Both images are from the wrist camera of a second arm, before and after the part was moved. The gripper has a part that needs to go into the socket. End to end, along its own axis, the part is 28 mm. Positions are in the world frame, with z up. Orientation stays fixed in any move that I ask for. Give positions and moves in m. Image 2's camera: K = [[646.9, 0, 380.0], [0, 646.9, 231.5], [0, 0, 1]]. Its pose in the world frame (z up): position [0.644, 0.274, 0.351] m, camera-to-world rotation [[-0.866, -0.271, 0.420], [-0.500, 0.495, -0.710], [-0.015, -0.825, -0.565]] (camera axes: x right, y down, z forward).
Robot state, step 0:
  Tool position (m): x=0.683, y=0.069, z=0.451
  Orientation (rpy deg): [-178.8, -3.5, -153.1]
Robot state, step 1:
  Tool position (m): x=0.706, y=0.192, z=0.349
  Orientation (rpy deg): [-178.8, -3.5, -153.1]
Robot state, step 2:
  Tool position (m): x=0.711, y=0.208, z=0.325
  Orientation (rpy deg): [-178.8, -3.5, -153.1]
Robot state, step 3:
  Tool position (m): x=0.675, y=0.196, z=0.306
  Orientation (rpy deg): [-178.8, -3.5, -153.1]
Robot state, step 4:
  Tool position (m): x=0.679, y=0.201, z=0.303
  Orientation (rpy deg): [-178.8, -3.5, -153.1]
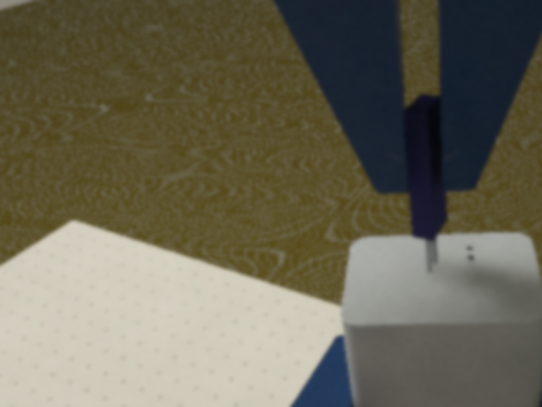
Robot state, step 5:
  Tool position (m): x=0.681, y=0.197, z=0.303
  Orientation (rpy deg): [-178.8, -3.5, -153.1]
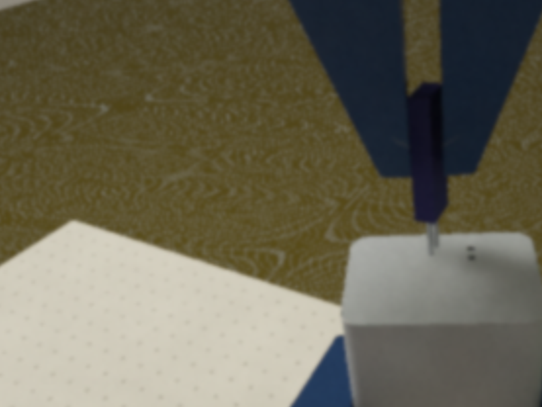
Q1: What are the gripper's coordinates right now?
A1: x=0.681, y=0.197, z=0.303

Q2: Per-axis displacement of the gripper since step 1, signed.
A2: x=-0.025, y=0.005, z=-0.046

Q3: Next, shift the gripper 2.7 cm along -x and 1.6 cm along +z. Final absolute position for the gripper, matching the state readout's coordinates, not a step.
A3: x=0.654, y=0.197, z=0.319
